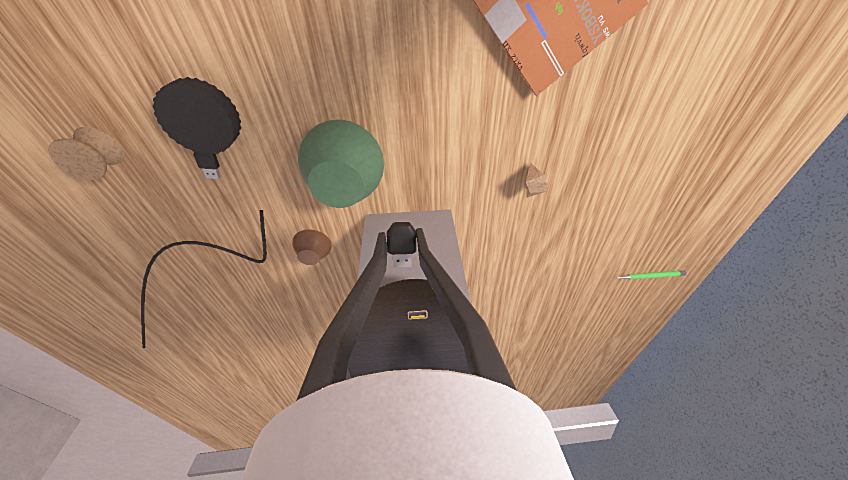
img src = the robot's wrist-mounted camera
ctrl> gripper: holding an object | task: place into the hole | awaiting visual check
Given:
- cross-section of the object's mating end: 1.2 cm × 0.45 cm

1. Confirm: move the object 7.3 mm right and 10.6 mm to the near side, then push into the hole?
No. Tilt the object's rear end 4° left and 6° to the near side, pivoting on its tip. Then make that move, and guide it straight in.
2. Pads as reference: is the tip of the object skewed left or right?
Left
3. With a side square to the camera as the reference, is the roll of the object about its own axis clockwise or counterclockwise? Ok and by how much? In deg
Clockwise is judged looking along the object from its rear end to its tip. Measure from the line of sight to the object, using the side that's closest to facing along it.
1° counterclockwise
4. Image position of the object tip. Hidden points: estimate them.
(402, 265)
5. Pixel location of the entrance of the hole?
(417, 314)
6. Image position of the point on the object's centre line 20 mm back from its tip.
(401, 240)
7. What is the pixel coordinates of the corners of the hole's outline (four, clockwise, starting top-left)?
(408, 312), (426, 311), (426, 317), (408, 318)
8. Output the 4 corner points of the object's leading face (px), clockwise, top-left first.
(393, 263), (411, 262), (411, 267), (393, 267)
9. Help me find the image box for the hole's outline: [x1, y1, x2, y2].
[408, 311, 426, 318]
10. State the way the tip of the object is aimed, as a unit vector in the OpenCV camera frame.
[-0.02, 0.81, 0.59]
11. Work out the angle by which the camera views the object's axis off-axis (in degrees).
50
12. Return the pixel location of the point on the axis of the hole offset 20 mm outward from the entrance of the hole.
(416, 297)
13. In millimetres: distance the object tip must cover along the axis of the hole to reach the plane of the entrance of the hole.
42.0 mm
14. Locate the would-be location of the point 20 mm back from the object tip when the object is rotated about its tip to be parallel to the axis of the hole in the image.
(399, 242)
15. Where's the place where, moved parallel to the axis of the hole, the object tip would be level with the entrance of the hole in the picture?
(406, 303)
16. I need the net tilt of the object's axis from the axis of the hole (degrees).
7
